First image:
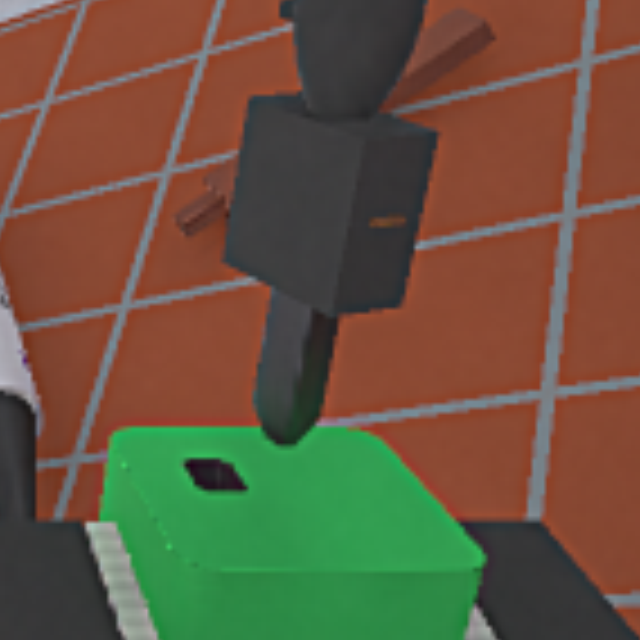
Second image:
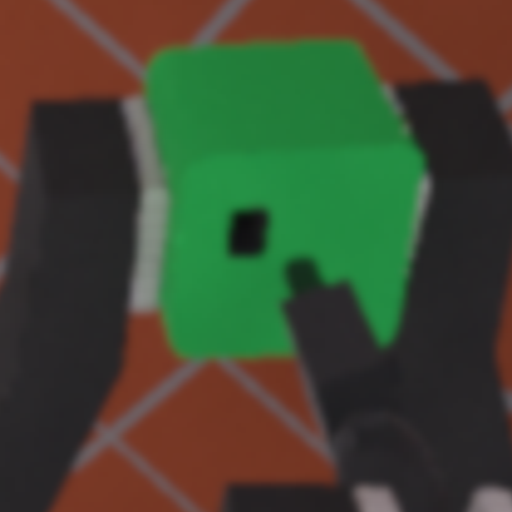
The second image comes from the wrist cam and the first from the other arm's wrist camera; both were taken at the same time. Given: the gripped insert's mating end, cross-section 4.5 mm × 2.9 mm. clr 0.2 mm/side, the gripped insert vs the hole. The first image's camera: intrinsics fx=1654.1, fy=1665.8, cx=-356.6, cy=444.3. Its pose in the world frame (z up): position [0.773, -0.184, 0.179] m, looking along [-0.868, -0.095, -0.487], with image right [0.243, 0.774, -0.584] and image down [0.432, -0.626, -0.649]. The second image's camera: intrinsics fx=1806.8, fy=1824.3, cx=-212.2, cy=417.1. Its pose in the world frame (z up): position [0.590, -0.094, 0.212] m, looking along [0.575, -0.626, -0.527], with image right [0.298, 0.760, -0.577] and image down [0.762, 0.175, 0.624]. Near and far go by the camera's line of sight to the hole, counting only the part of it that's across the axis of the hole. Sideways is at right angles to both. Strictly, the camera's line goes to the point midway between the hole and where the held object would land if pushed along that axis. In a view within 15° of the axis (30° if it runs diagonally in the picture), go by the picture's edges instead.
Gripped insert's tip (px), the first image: (280, 440)
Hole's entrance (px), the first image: (214, 475)
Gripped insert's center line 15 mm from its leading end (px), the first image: (318, 235)
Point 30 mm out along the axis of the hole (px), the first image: (286, 55)
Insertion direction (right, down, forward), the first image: [0.00, 0.90, 0.45]
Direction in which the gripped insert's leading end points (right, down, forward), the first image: [0.00, 0.90, 0.44]
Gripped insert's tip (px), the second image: (297, 266)
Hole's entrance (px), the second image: (248, 233)
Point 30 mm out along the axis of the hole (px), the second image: (329, 447)
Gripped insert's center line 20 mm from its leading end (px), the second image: (355, 404)
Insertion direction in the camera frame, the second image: [0.00, -0.60, 0.80]
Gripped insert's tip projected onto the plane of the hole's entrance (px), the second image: (288, 245)
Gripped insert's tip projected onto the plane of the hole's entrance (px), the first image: (271, 484)
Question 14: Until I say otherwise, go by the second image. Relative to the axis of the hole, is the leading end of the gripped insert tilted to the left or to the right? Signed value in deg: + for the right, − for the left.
0
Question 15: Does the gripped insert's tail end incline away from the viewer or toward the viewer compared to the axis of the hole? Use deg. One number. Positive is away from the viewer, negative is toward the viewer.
-1
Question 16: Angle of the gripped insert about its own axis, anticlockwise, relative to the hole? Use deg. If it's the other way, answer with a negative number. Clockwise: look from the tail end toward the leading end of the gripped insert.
19
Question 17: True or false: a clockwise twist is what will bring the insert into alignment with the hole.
True
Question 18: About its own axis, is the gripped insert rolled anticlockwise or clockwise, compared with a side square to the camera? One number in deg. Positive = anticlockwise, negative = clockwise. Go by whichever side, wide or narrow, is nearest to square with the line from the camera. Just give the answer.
-5
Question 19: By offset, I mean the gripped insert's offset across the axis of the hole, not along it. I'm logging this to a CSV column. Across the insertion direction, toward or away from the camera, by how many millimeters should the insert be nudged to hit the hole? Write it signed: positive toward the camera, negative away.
2.7
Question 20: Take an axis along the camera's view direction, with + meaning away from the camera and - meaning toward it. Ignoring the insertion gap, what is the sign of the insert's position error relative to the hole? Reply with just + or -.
+
